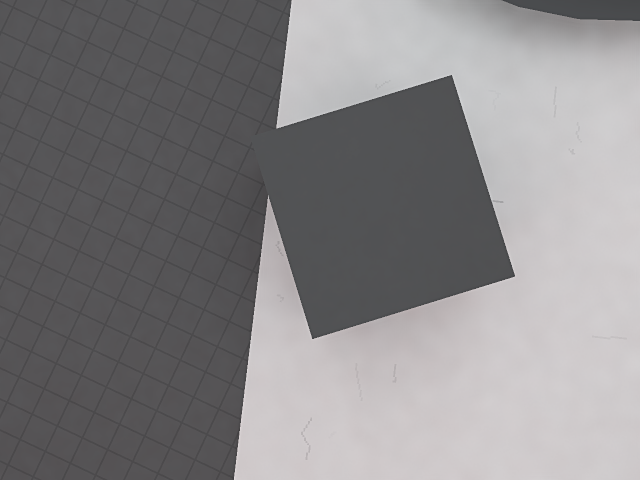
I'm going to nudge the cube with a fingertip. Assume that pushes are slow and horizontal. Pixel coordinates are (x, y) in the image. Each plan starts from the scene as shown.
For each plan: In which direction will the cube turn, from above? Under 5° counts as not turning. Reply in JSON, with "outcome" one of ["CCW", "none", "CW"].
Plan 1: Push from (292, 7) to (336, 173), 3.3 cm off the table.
{"outcome": "CCW"}
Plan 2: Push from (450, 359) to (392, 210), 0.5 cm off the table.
{"outcome": "CCW"}
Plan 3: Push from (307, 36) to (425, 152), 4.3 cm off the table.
{"outcome": "CW"}
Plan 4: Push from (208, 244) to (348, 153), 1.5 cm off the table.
{"outcome": "CW"}
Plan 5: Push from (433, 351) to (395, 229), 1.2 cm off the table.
{"outcome": "CCW"}
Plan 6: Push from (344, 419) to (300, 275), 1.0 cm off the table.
{"outcome": "CW"}
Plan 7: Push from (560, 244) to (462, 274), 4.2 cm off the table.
{"outcome": "CW"}
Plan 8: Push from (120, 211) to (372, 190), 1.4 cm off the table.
{"outcome": "CW"}
